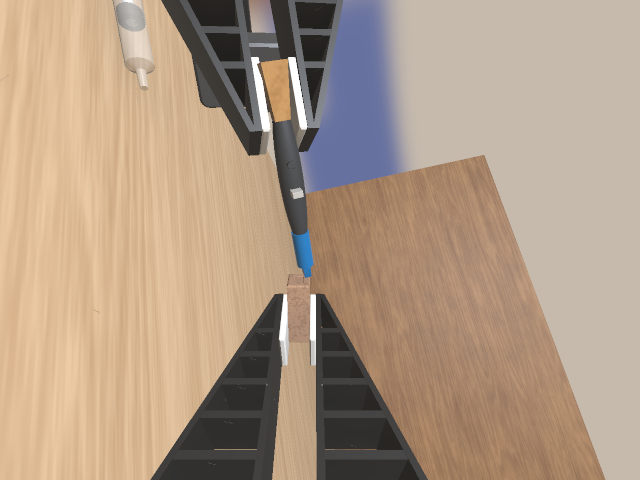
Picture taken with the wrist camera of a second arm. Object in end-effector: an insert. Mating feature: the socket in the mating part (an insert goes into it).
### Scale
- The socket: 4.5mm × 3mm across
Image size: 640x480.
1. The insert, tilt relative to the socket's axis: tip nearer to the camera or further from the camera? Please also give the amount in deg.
further, 8°

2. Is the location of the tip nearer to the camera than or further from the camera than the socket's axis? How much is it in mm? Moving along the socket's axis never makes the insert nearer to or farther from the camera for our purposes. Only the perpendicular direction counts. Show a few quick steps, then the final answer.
Tip at (307, 274), socket at (298, 279)
Gap along the axis ≈ 1.5 mm
Pushed straight in, it lands at (307, 278)
Its miss has a component of 1.4 px further from the camera
Scale that way ≈ 1.34 px/mm
Offset = 1.4 / 1.34 = 1.0 mm
Final answer: further, 1.0 mm

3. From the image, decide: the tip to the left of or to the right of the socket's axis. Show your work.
Tip at (307, 274), socket at (298, 279)
Gap along the axis ≈ 1.5 mm
Pushed straight in, it lands at (307, 278)
Its miss has a component of 8.3 px to the right
Scale that way ≈ 2.79 px/mm
Offset = 8.3 / 2.79 = 3.0 mm
Final answer: right

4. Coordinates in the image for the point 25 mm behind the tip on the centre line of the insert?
(296, 210)

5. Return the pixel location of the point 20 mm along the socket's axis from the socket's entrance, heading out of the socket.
(297, 226)

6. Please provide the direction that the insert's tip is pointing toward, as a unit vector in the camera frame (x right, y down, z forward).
[0.12, 0.86, 0.50]

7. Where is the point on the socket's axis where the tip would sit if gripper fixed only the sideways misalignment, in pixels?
(298, 275)
